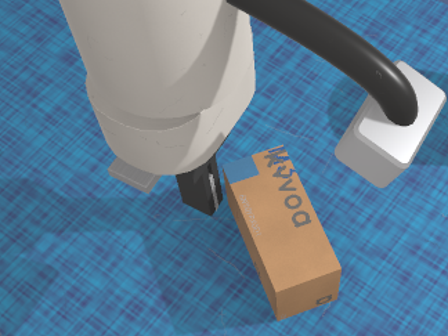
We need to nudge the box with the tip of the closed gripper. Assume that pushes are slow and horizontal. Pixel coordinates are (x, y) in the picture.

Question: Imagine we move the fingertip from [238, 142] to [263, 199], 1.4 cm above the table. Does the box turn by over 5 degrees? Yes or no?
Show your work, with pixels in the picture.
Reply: In the picture, it goes mostly down.
The center of mass is at [280, 233]. Projected to the push's height, it's at [280, 238].
The push's line passes through the center of mass.
Pushing down, through the center of mass, slides it with almost no turn.
Answer: No
